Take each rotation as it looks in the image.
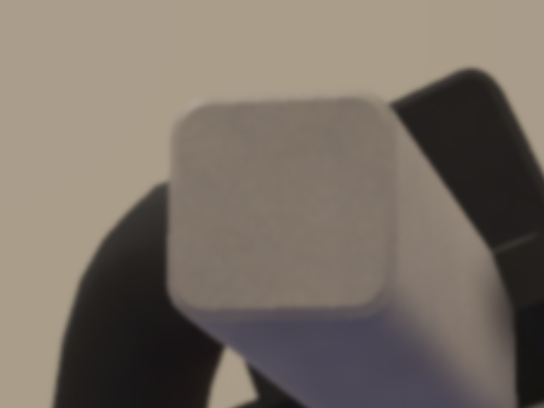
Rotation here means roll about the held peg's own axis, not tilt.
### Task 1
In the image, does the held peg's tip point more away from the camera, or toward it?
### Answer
toward

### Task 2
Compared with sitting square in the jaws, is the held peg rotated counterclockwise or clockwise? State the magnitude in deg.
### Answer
20.5 deg clockwise
